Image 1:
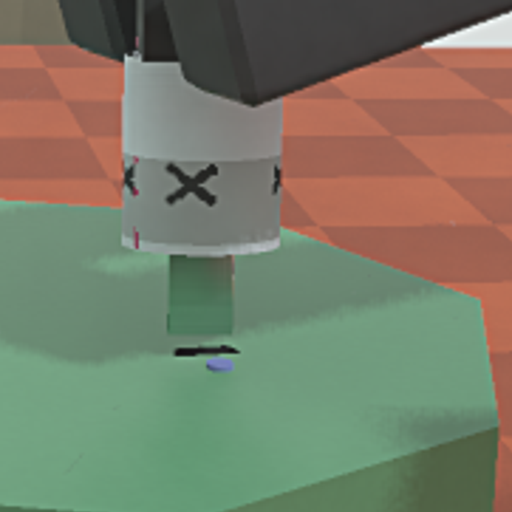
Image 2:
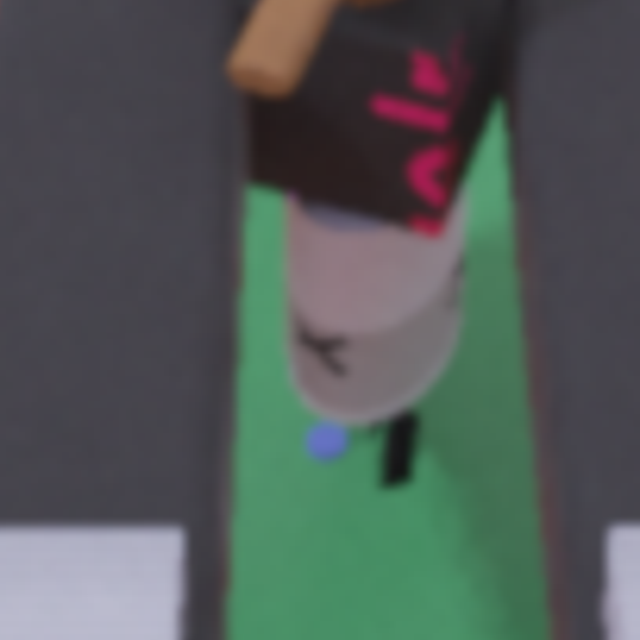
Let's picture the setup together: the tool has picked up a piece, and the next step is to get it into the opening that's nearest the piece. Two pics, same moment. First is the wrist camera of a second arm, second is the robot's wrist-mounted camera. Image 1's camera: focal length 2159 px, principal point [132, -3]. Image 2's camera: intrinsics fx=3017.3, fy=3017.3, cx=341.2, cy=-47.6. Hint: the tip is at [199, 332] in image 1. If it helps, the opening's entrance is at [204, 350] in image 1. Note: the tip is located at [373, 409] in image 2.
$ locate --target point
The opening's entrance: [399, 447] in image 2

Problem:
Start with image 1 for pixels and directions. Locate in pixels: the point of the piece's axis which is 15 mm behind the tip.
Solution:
[202, 136]

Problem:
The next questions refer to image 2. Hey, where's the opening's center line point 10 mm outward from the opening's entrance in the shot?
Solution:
[386, 326]

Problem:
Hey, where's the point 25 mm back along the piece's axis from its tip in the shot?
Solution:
[378, 78]

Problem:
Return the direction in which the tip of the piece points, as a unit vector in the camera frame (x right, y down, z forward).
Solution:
[0.00, 0.70, 0.72]

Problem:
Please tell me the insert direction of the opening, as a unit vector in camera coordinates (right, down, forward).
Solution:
[0.08, 0.70, 0.71]

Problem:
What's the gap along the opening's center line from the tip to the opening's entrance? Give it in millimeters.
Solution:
1.9 mm

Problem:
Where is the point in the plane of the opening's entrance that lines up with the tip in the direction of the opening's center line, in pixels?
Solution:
[376, 431]

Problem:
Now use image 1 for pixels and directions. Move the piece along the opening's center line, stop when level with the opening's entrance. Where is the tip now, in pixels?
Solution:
[198, 357]

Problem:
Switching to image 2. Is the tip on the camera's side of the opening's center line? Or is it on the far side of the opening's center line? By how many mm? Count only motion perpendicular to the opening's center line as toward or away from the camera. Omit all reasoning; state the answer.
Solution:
Far side, 1.1 mm

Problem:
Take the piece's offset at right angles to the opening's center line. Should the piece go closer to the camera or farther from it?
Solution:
Closer

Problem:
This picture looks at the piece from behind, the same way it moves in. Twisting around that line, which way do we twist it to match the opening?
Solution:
Counterclockwise.

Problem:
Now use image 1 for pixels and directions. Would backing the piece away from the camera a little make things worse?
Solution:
No

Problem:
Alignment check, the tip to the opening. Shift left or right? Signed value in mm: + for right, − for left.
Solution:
0.4

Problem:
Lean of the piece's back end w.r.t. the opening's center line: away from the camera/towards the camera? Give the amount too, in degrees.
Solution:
Away, 4.4 degrees

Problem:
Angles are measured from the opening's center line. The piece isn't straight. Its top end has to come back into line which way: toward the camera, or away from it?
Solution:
toward
